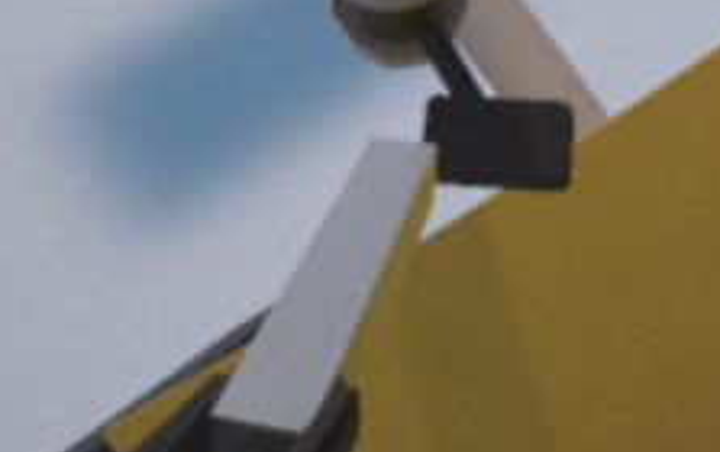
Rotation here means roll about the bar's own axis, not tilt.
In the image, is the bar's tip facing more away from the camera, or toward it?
away
